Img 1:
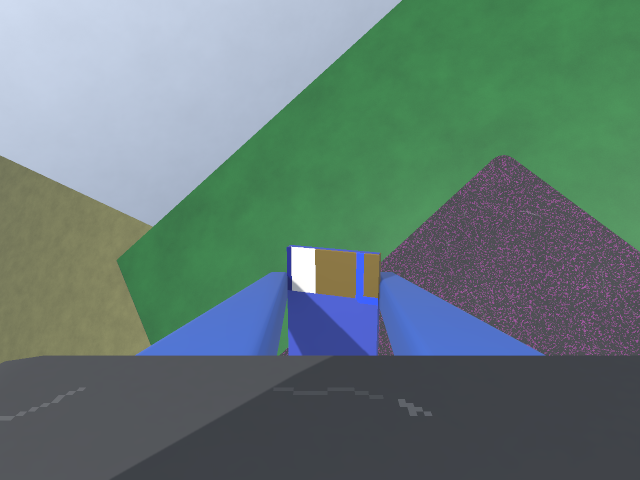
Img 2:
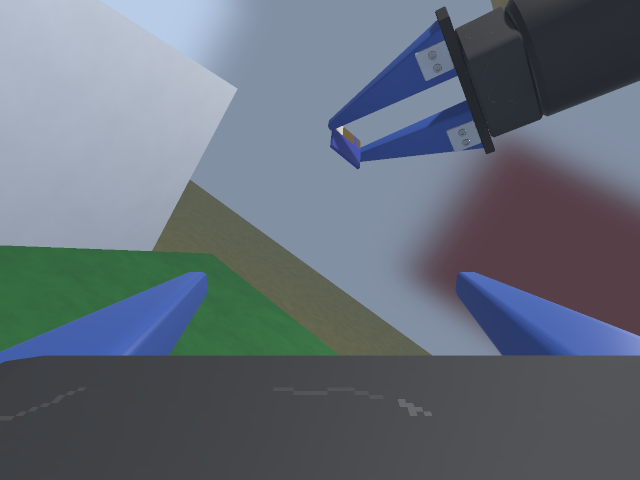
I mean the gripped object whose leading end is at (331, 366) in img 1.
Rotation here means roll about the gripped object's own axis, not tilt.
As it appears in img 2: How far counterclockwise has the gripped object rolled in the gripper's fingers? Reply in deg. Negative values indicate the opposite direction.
19
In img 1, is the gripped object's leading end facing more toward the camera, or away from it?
away
